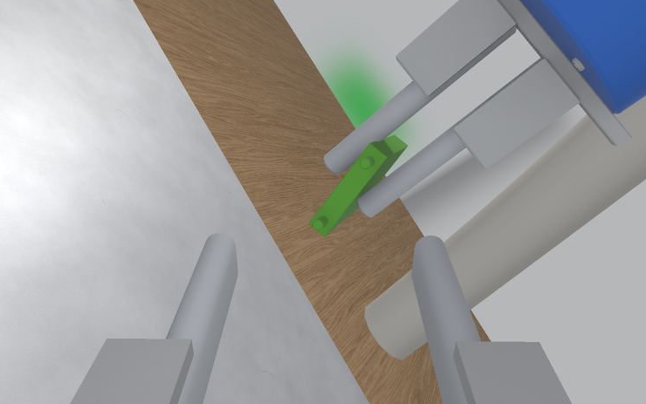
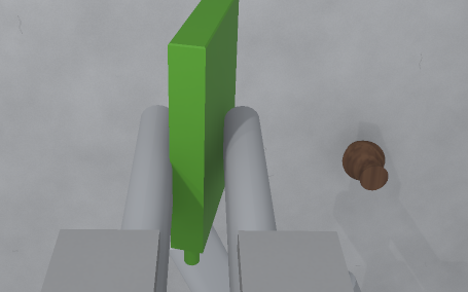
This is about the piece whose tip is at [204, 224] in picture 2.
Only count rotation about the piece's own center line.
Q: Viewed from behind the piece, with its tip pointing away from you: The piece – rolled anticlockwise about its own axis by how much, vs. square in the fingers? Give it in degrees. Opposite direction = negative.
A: -13
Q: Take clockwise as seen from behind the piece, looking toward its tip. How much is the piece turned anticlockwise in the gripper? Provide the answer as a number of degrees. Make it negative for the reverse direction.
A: -13
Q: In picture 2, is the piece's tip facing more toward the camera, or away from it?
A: away
